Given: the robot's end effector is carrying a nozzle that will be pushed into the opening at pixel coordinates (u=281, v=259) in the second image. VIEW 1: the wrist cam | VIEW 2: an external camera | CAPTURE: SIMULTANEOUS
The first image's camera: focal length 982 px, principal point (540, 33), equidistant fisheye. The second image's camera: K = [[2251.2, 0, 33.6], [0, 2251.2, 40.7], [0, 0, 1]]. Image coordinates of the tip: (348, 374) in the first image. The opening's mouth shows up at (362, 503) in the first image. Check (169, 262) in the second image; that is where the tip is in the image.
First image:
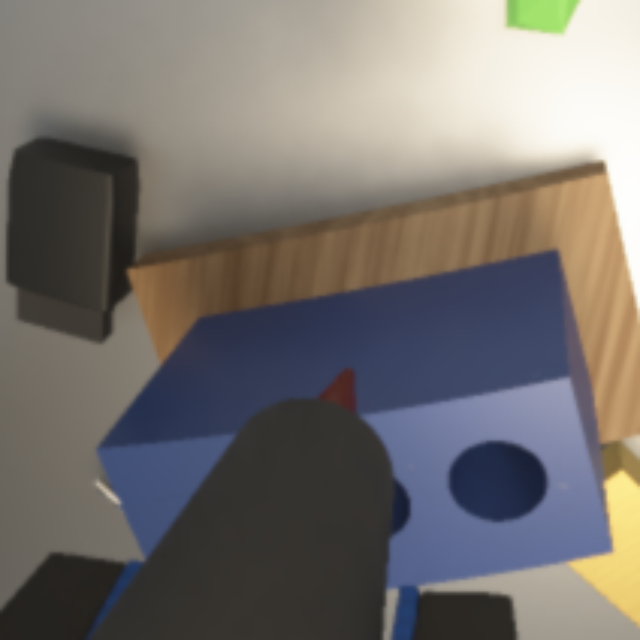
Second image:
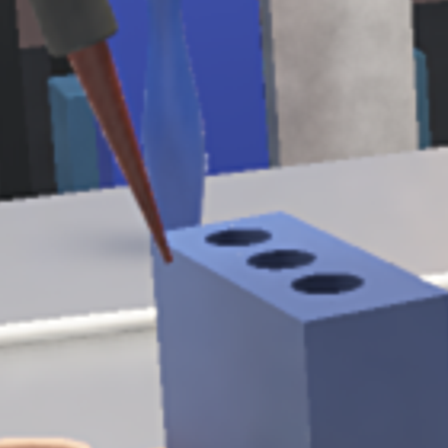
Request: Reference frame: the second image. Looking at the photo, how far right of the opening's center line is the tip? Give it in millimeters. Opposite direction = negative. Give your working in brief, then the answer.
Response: Tip at (169, 262), opening at (281, 259)
Gap along the axis ≈ 2.3 mm
Pushed straight in, it lands at (170, 272)
Its miss has a component of 111.6 px left
Scale that way ≈ 4.5 px/mm
Offset = 111.6 / 4.5 = 24.8 mm
Answer: -24.8
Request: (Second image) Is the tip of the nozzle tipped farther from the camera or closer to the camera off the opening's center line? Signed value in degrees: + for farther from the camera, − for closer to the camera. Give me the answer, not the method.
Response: -4
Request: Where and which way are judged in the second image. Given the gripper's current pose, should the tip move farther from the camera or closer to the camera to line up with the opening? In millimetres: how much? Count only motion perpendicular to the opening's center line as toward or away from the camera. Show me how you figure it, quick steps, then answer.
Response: The second image: tip at (169, 262), opening at (281, 259)
The first image: tip at (348, 374), opening at (362, 503)
Let g be the gap along the axis, d the offset away from the second image's camera, and s the offset to the right in the second image
s ≈ -24.8 mm
In the second image it looks 0.7 mm out along the axis: 0.96 g + 0.28 d + 0.01 s = 0.7
In the first image it looks -7.2 mm across the axis (right is positive): 1.0 d + 0.1 s = -7.2
Solving: g = 2.4 mm, d = -4.7 mm
Answer: 4.7 mm farther
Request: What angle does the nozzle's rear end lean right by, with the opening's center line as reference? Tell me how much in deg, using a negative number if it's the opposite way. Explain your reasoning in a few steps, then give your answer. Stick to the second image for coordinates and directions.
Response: Tip at (169, 262)
50 mm back along its center line: (89, 53)
If it were straight, that would be at (153, 41)
The difference has a component of 65.2 px left
At about 4.56 px/mm, that's 65.2 / 4.56 = 14.3 mm
Its rear end leans asin(14.3 / 50) = 17° that way, so its tip points right
Answer: -17
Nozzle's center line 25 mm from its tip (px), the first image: (334, 412)
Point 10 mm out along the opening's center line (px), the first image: (352, 539)
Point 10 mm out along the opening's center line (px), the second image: (278, 216)
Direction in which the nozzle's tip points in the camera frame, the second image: [0.36, 0.93, 0.09]
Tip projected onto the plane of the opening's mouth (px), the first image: (350, 367)
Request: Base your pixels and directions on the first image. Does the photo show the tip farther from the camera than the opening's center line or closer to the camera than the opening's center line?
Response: Closer
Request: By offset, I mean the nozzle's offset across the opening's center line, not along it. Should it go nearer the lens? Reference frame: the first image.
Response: No
